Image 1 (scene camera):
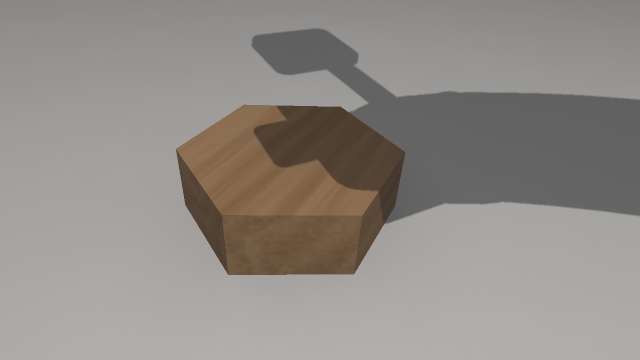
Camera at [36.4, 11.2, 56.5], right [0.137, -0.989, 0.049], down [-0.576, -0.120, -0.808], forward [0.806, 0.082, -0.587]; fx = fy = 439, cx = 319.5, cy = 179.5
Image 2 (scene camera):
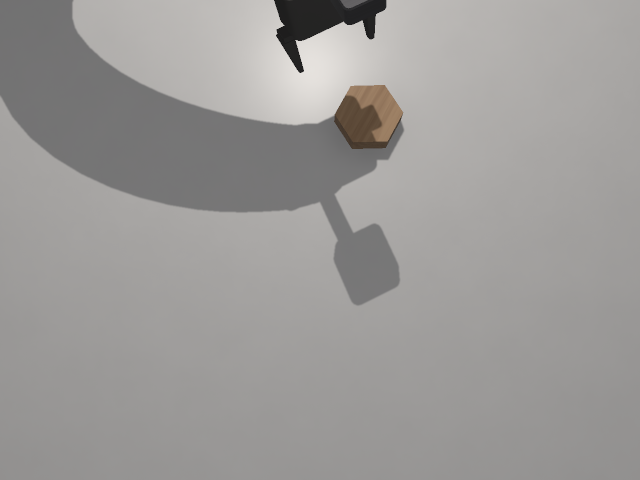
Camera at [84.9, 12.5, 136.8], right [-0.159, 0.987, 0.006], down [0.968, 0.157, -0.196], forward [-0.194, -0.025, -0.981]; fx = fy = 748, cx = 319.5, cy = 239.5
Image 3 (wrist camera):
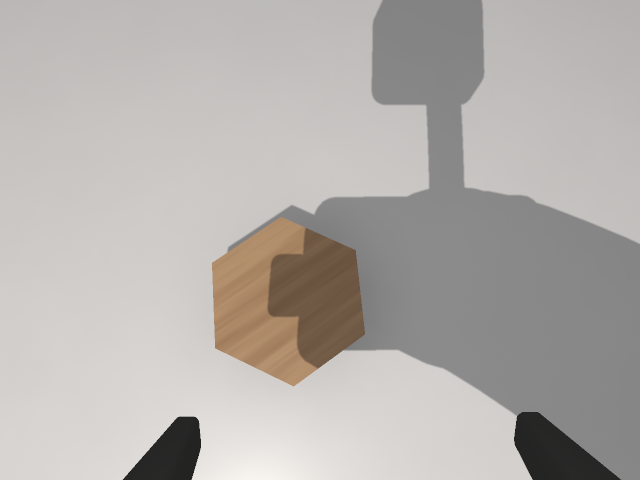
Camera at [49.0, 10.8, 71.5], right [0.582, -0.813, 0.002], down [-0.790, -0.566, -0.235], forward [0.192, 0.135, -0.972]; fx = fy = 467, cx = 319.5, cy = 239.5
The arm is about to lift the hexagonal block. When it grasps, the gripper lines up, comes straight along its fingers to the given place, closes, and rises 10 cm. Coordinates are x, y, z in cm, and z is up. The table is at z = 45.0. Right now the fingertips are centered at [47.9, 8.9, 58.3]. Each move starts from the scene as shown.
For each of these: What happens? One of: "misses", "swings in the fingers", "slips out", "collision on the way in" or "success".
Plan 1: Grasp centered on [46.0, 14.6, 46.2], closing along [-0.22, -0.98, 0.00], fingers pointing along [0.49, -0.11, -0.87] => slips out
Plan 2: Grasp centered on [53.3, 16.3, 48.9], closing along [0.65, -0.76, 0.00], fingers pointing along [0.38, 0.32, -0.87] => misses
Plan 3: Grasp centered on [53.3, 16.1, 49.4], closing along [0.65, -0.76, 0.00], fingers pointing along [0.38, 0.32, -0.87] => misses
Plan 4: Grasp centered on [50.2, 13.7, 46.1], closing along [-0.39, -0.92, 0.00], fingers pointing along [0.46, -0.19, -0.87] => success
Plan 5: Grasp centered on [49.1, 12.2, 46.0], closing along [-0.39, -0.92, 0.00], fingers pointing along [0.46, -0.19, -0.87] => collision on the way in
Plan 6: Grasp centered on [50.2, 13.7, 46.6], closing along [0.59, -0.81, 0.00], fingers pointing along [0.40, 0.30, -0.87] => success
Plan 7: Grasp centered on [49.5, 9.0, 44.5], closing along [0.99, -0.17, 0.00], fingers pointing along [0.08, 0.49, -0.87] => collision on the way in
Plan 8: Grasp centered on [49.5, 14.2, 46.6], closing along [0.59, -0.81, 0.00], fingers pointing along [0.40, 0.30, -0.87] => collision on the way in
